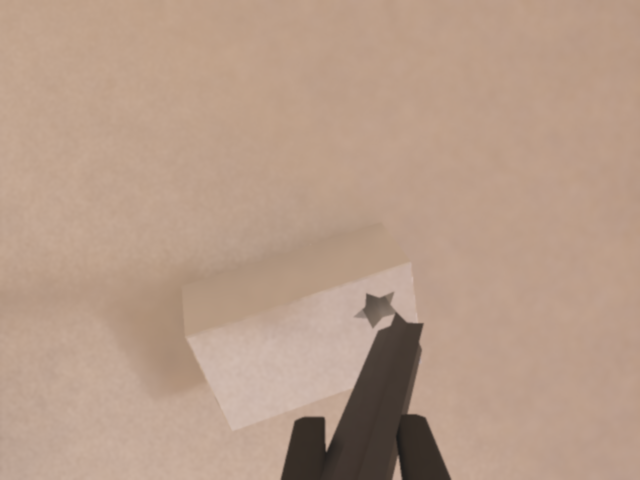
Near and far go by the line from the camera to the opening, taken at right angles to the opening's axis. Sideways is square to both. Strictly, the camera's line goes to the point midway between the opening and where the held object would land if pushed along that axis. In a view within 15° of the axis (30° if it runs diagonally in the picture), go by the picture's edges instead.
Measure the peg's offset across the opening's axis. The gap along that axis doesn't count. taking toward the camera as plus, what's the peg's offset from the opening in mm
+13 mm

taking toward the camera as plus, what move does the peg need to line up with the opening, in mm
-13 mm

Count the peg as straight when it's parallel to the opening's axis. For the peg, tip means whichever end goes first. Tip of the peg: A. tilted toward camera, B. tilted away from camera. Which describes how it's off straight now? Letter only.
B

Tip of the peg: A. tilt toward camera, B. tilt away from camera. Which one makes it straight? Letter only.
A

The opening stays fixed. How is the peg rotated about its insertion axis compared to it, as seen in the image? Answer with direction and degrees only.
clockwise 10.8 degrees

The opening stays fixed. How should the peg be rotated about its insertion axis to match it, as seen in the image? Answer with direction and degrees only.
counterclockwise 10.8 degrees

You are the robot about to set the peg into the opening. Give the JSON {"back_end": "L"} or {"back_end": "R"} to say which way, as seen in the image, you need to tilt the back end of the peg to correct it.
{"back_end": "R"}
